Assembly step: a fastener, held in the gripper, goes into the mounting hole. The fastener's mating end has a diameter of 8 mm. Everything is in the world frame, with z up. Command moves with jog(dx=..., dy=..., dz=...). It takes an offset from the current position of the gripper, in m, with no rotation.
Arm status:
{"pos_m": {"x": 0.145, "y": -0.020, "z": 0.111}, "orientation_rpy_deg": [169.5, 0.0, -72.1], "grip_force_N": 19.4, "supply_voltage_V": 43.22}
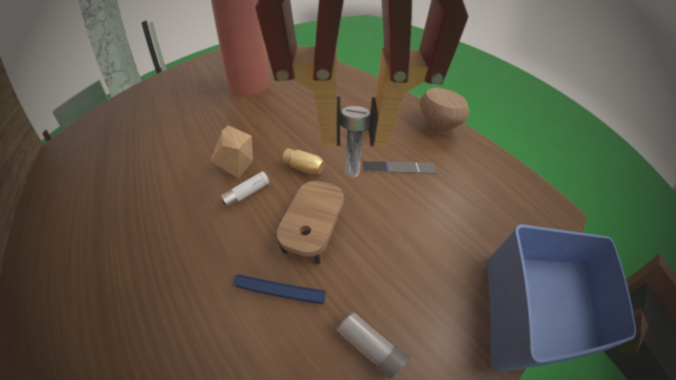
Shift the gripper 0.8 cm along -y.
jog(dx=0.000, dy=-0.008, dz=0.000)
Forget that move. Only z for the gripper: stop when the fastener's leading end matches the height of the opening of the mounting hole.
jog(dx=0.000, dy=0.000, dz=-0.065)
